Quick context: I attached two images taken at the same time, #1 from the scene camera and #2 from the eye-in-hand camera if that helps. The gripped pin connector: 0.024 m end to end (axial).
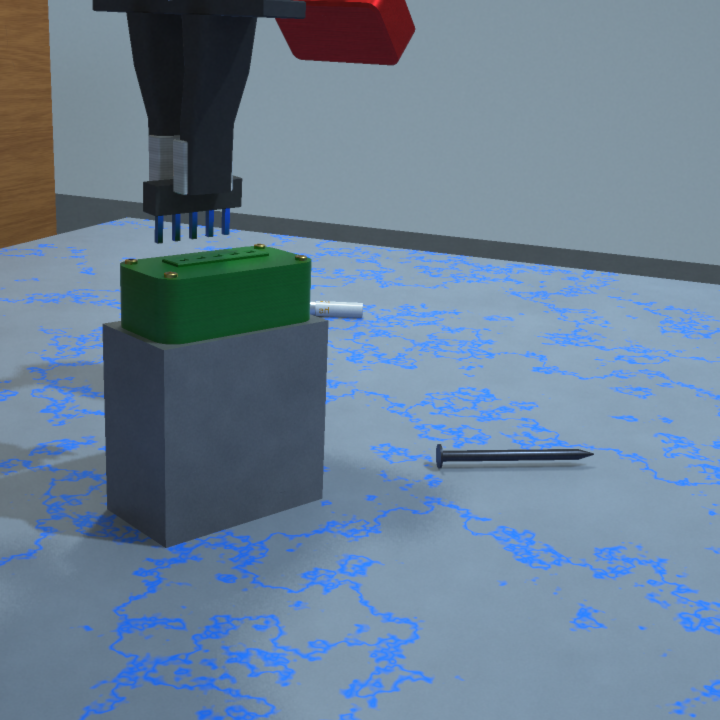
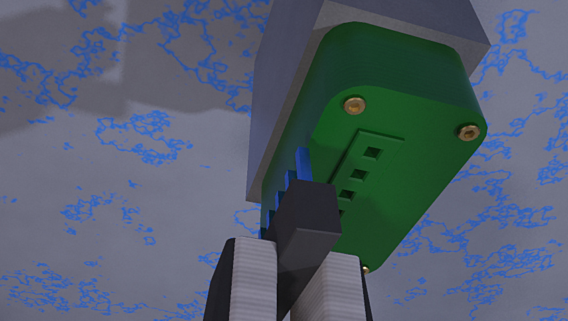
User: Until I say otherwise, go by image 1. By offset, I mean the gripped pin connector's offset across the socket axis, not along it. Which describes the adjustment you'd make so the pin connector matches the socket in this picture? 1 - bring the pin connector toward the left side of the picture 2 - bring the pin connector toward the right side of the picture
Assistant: 2

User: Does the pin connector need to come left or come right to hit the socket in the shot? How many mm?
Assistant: Right, 10 mm

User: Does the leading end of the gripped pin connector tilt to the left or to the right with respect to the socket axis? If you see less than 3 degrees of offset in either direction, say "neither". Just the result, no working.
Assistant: neither

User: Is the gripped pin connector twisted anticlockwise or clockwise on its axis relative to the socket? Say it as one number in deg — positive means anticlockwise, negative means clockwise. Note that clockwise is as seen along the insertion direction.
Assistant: 0

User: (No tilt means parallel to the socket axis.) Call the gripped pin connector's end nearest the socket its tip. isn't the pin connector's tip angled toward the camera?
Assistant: no

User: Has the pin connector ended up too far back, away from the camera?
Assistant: Yes

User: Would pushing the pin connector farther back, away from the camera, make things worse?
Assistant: Yes
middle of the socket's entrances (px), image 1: (216, 255)
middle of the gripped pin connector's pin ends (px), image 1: (192, 238)
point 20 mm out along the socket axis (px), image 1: (217, 205)
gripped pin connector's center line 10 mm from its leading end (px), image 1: (193, 214)
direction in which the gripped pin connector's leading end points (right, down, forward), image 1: [-0.07, 0.94, 0.34]
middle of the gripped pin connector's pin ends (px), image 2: (281, 194)
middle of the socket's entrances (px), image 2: (346, 195)
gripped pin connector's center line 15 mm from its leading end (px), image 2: (284, 247)
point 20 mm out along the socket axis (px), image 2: (353, 263)
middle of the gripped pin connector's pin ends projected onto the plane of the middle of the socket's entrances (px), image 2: (281, 181)
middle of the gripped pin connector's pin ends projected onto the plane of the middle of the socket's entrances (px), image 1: (192, 248)

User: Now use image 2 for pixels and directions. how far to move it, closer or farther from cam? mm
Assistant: farther, 7 mm

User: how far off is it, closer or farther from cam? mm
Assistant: closer, 7 mm

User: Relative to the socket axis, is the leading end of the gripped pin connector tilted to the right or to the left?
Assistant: left

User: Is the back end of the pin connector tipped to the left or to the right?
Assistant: right
